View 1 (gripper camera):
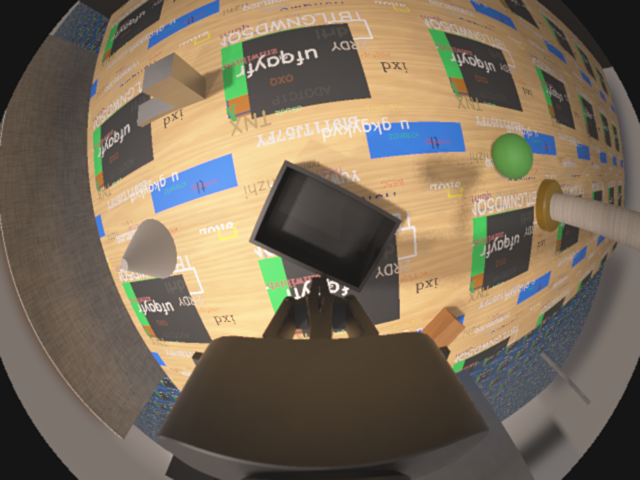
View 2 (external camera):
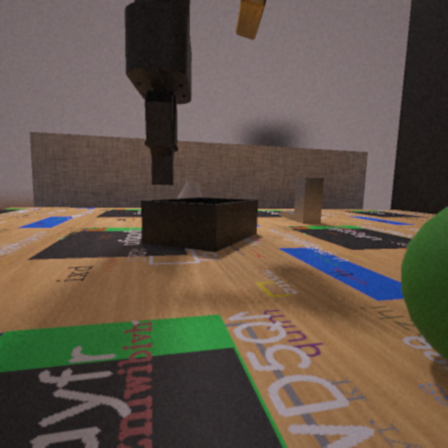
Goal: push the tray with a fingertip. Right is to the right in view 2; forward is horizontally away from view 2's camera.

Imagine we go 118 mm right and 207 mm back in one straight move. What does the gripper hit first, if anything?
Nothing
